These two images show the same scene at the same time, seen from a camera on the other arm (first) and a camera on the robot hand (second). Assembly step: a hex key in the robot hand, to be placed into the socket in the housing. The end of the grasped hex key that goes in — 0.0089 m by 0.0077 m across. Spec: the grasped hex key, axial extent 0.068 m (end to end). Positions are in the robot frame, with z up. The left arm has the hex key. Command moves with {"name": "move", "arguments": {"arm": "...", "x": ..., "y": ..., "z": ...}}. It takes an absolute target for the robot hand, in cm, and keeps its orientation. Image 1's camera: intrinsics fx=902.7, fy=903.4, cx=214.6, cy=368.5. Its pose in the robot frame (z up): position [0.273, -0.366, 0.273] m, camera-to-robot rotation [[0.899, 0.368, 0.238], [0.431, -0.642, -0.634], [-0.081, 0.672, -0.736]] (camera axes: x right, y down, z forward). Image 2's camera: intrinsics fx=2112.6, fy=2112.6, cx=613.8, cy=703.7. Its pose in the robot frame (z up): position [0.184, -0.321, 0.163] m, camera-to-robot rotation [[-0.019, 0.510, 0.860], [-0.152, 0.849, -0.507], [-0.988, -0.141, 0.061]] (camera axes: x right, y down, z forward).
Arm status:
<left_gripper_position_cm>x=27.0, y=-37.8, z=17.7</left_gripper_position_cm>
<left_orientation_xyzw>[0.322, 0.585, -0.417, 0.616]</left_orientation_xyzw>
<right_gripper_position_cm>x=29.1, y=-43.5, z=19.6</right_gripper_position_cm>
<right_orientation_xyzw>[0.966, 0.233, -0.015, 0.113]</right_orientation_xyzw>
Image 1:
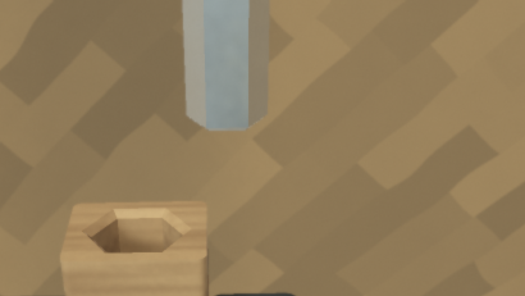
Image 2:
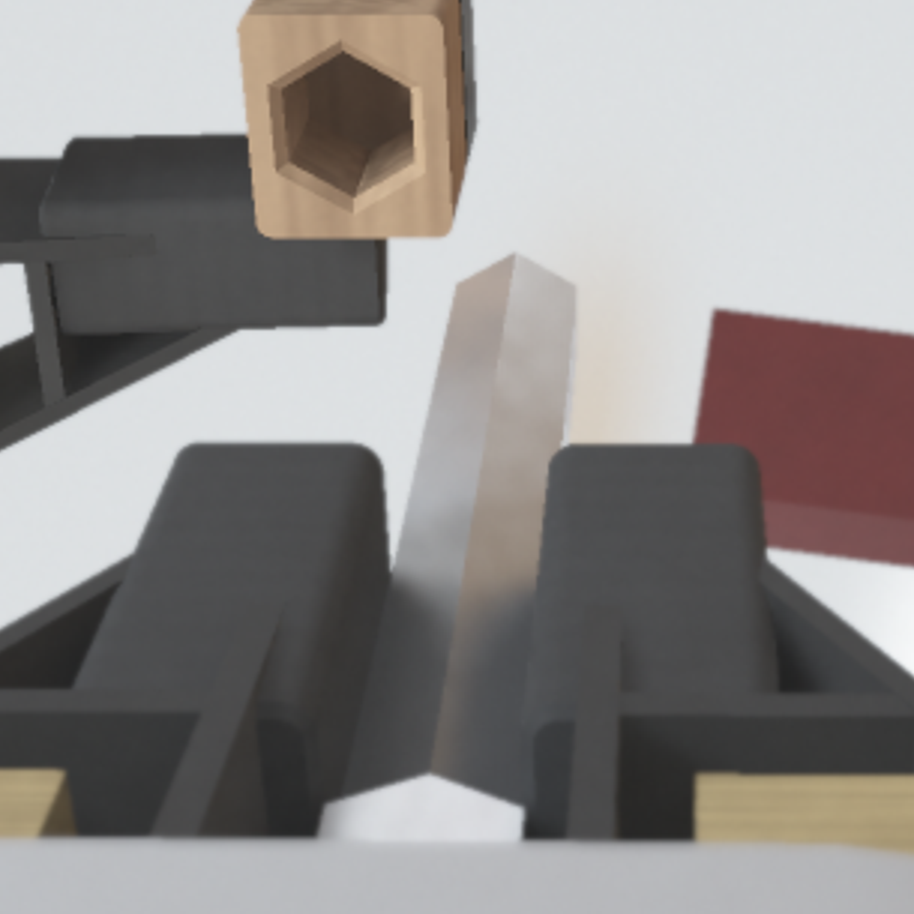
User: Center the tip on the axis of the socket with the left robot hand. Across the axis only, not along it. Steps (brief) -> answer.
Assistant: Now at x=27.0, y=-37.8, z=17.7
Move by x=-0.8, y=-0.3, z=1.2
x: 27.0 - 0.8 = 26.2
y: -37.8 - 0.3 = -38.1
z: 17.7 + 1.2 = 18.9
So: {"name": "move", "arguments": {"arm": "left", "x": 26.2, "y": -38.1, "z": 18.9}}
